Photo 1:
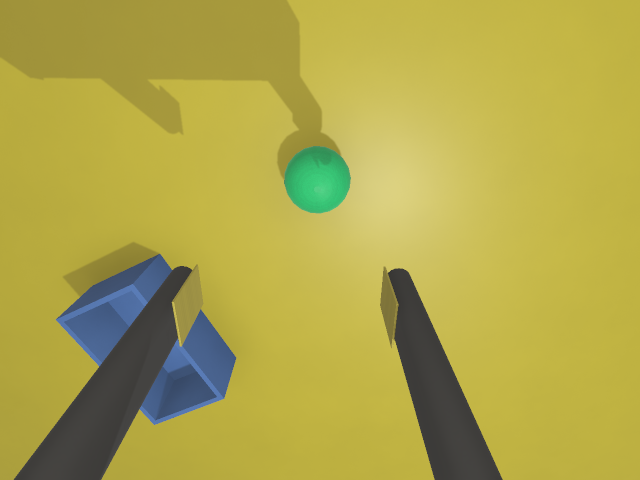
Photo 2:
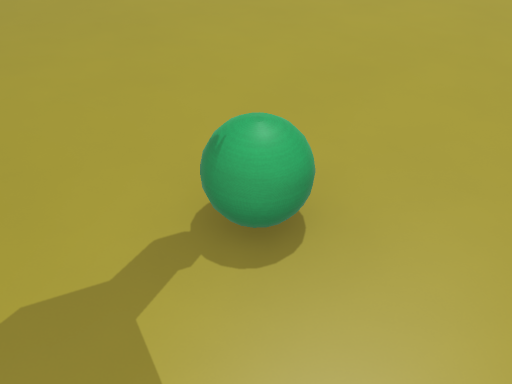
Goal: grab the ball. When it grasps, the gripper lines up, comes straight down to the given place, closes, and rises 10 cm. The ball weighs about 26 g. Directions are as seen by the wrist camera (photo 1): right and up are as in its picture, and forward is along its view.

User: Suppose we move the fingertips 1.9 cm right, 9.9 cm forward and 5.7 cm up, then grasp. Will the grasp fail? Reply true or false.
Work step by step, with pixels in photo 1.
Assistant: Open fingertips: (279, 177) and (385, 179)
Their height above the table: 2.6 cm
Way in: clear.
The fingers overlap it by 1.7 cm from their tips.
Width at the pads: 4.1 cm
Once gripped, the pads press on it about 10° from head-on.
Weight: about 26 g
Center of mass: (317, 180), 0.2 cm horizontally from the middle of where it's gripped
The pads can hold that.
Answer: false

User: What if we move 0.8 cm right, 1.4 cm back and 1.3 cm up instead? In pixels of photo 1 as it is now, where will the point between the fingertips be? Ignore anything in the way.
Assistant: (310, 252)

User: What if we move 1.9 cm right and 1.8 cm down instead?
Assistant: (340, 332)

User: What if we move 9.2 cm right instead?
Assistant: (532, 285)

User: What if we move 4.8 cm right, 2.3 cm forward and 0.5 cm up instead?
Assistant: (403, 268)

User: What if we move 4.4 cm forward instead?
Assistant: (298, 274)

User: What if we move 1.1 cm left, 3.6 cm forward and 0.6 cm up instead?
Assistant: (274, 264)

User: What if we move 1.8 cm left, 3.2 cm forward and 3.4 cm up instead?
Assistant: (258, 205)

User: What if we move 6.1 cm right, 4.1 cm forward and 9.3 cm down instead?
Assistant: (421, 463)
